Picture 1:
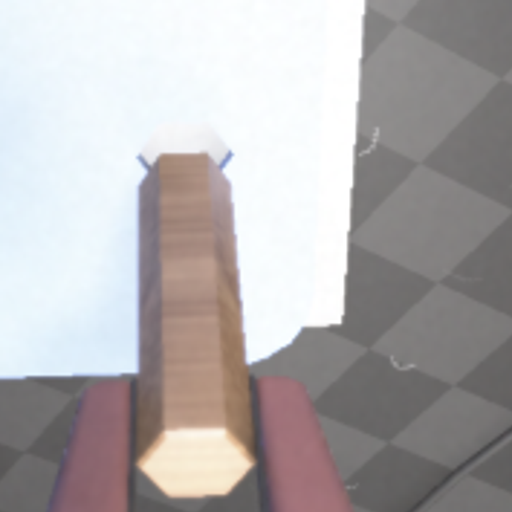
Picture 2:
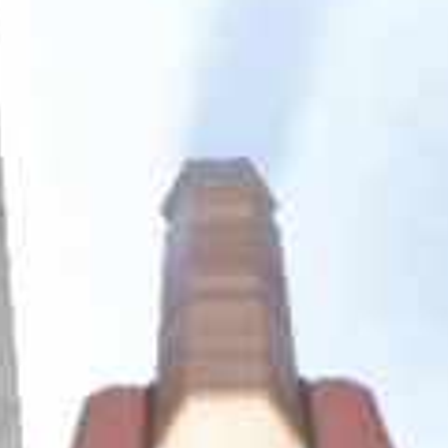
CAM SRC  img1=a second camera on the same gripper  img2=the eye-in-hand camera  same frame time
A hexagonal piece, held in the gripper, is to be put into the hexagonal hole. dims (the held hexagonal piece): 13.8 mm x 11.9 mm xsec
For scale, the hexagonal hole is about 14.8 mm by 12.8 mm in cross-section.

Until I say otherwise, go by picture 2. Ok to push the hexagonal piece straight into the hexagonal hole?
Yes. It's lined up and straight, so slide it straight in.
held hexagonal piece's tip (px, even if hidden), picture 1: (184, 182)
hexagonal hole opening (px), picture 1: (185, 156)
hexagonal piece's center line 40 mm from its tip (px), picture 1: (193, 401)
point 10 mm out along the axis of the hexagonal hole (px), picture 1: (186, 201)
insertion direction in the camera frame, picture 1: [0.01, -0.60, 0.80]
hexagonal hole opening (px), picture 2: (218, 208)
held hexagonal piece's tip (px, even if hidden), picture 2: (221, 229)
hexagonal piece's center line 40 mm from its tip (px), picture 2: (227, 403)
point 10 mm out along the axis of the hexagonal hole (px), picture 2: (220, 242)
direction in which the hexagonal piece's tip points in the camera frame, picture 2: [0.03, -0.26, 0.96]
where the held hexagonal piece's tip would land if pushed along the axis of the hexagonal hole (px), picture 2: (220, 209)
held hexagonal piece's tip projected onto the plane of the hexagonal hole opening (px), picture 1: (183, 155)
